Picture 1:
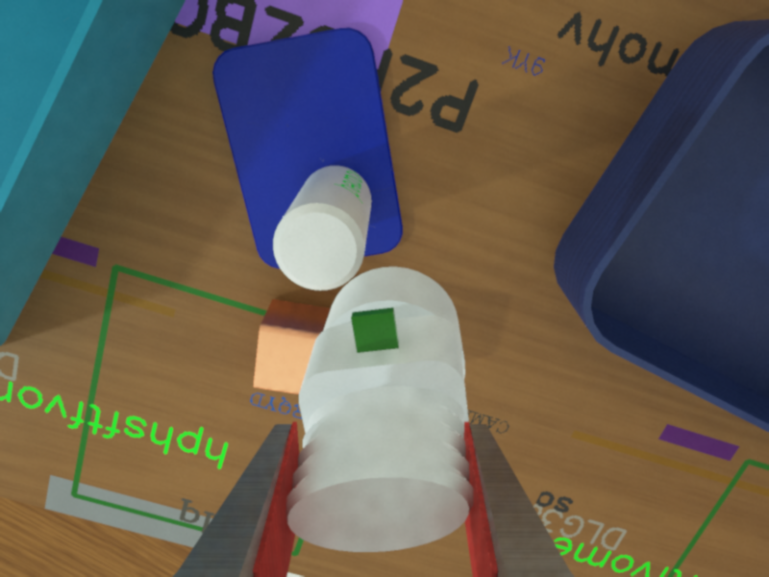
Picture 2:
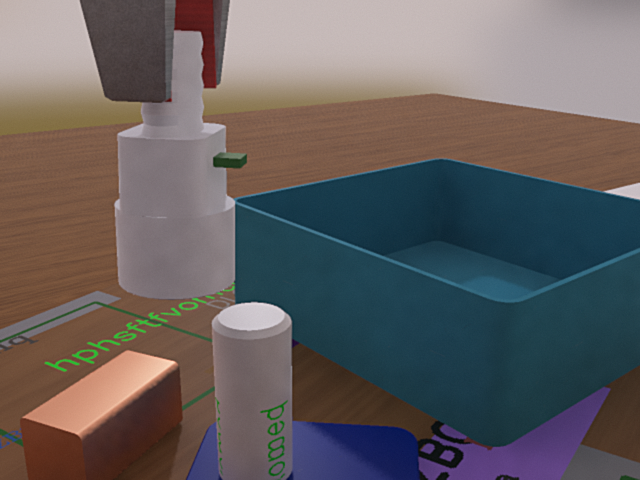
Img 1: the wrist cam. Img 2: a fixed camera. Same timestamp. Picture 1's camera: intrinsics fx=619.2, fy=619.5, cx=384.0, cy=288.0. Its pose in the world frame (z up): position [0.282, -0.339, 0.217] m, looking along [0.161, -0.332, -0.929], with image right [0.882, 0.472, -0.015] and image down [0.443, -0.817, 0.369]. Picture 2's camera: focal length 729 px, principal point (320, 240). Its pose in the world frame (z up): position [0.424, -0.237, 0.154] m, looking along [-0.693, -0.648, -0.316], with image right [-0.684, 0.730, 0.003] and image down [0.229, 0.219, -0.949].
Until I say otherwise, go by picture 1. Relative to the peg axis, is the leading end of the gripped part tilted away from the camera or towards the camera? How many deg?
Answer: away, 1 deg
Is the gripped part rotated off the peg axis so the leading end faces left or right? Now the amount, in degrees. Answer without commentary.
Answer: right, 2 deg
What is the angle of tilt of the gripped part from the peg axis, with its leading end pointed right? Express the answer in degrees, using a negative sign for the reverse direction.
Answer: 2
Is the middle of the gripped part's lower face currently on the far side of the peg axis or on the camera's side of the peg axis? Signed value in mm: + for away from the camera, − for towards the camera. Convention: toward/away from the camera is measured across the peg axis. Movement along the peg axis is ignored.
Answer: 10.4
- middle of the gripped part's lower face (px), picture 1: (393, 328)
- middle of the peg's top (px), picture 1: (317, 250)
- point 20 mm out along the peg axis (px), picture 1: (308, 276)
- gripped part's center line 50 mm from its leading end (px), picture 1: (382, 448)
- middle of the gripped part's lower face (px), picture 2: (177, 278)
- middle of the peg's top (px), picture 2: (251, 315)
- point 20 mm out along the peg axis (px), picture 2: (249, 254)
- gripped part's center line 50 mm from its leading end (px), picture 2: (173, 98)
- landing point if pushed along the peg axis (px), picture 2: (181, 338)
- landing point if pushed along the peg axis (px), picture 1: (393, 299)
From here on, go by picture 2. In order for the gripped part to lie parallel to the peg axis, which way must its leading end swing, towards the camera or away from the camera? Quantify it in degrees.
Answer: away, 1 deg
